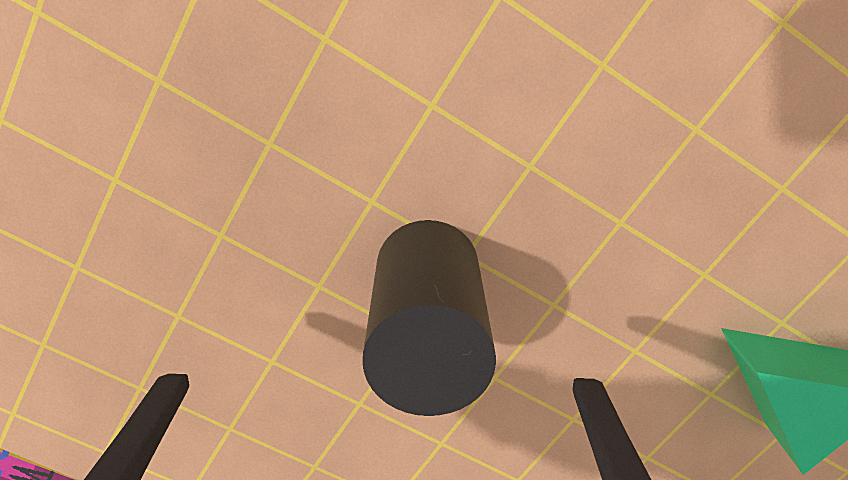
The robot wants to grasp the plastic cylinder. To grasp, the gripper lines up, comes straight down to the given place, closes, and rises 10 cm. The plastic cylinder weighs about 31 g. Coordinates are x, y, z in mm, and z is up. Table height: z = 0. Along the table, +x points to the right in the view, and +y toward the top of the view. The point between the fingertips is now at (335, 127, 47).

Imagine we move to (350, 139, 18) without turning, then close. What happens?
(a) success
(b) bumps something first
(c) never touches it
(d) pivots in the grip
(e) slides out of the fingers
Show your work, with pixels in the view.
Open fingertips: (275, 277) and (611, 282)
Their height above the table: 18 mm
Way in: clear.
The fingers overlap it by 30 mm from their tips.
Width at the pads: 28 mm
Once gripped, the pads press on it about 15° from head-on.
Weight: about 31 g
Center of mass: (428, 308), 5 mm horizontally from the middle of where it's gripped
The pads can hold that.
Answer: a
